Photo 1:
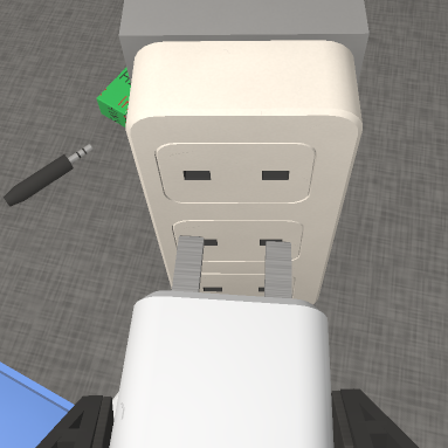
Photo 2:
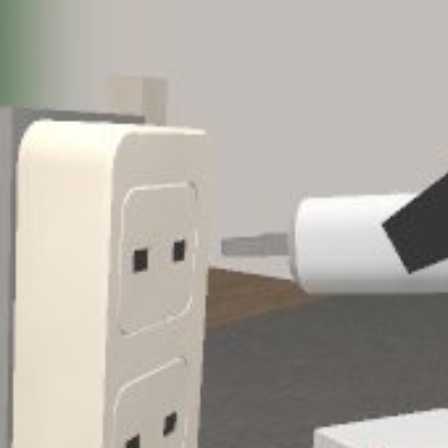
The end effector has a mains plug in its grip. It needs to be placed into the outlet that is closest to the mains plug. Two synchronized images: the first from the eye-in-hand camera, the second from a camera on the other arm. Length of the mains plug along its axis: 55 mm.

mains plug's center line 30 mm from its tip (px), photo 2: (368, 241)
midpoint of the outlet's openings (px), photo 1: (236, 175)
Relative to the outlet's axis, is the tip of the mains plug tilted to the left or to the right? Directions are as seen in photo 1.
right
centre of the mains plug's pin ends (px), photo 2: (245, 244)
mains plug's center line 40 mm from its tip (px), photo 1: (224, 408)
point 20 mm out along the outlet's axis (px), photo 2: (236, 264)
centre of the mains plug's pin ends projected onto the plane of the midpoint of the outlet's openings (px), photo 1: (235, 166)
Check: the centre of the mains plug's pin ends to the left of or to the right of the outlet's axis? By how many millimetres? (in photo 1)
0 mm
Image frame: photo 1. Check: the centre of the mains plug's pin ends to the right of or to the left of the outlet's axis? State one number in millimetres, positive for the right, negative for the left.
0
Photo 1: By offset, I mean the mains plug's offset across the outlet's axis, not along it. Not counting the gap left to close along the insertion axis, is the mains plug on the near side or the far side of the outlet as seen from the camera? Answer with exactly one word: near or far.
near
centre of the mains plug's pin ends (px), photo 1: (234, 241)
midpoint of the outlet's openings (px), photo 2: (160, 255)
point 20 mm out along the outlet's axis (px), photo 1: (235, 242)
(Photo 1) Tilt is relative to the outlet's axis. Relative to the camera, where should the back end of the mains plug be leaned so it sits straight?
Away from the camera
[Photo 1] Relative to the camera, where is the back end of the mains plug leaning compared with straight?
Toward the camera
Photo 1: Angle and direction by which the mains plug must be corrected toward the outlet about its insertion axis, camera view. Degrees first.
2° counterclockwise
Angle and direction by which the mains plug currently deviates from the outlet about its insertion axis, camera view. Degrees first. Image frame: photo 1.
2° clockwise
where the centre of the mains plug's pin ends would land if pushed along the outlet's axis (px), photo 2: (161, 235)
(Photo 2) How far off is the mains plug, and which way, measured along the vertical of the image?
5 mm toward the top
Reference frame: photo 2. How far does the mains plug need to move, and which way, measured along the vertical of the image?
5 mm toward the bottom
